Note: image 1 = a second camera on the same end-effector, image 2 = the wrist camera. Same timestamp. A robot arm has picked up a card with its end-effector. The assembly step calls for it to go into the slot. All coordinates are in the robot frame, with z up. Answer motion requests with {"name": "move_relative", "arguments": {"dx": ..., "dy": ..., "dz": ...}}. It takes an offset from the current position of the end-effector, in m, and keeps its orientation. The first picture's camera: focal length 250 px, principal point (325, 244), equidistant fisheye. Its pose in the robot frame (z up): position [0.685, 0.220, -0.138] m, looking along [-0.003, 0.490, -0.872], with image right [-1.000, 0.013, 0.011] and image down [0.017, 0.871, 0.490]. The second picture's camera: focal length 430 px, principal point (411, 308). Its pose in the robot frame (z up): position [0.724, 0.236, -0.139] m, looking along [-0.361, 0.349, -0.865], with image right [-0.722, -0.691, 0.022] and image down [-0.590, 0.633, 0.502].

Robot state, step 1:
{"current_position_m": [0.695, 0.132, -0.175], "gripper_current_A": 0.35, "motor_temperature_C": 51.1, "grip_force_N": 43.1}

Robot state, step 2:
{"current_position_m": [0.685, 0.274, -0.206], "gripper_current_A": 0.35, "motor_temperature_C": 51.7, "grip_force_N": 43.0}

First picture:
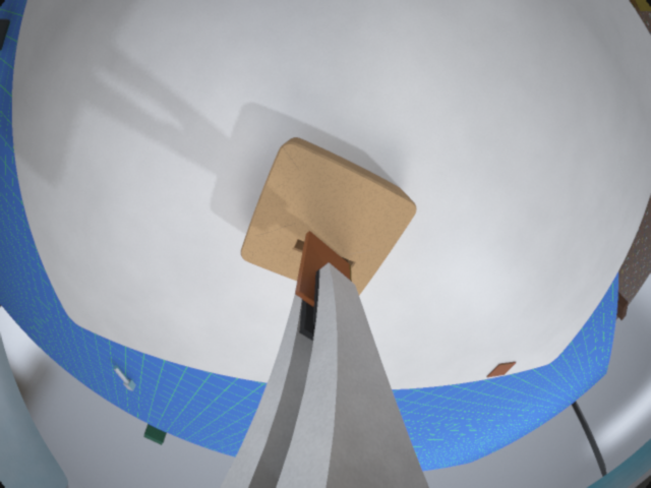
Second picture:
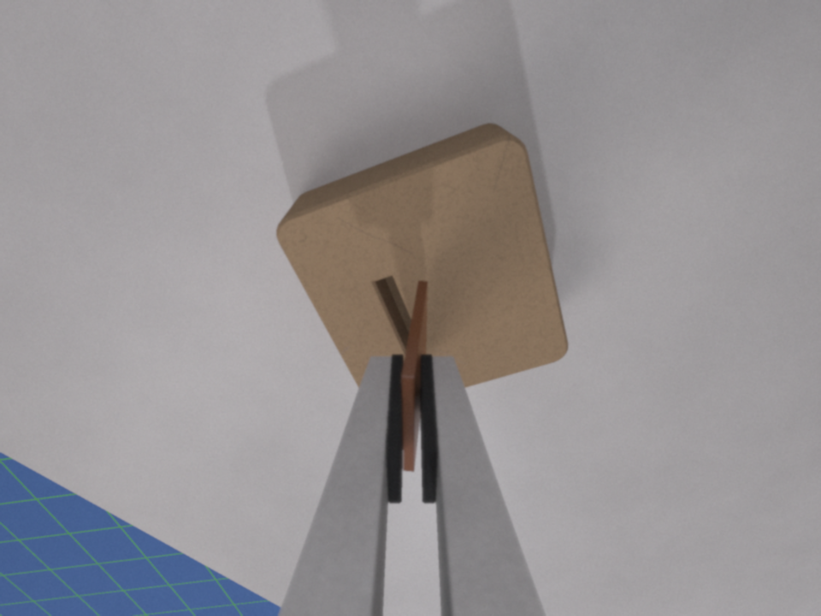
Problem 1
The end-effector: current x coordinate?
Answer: 0.685 m
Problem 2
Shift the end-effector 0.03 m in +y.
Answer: {"name": "move_relative", "arguments": {"dx": 0.000, "dy": 0.030, "dz": 0.000}}
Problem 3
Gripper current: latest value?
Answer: 0.35 A
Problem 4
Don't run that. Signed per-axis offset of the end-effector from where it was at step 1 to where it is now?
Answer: [-0.010, 0.142, -0.031]
